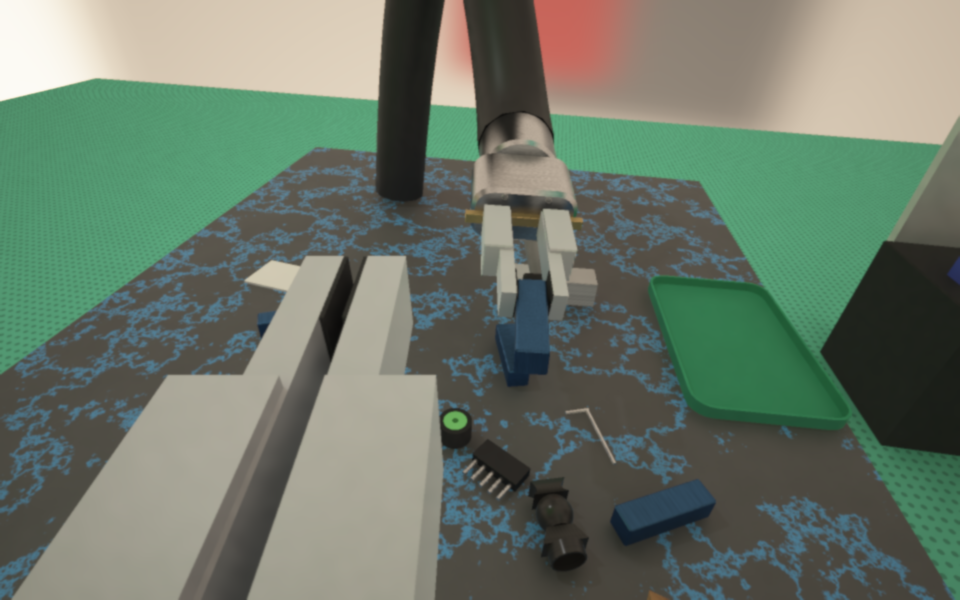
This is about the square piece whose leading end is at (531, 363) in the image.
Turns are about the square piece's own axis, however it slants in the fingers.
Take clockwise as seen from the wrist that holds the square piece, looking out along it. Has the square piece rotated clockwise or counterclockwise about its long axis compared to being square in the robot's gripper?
clockwise
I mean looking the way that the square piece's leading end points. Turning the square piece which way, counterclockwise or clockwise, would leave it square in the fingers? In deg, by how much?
4° counterclockwise
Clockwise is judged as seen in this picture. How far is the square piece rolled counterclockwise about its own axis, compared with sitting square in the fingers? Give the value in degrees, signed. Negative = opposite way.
4
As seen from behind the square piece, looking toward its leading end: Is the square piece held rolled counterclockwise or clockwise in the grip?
clockwise
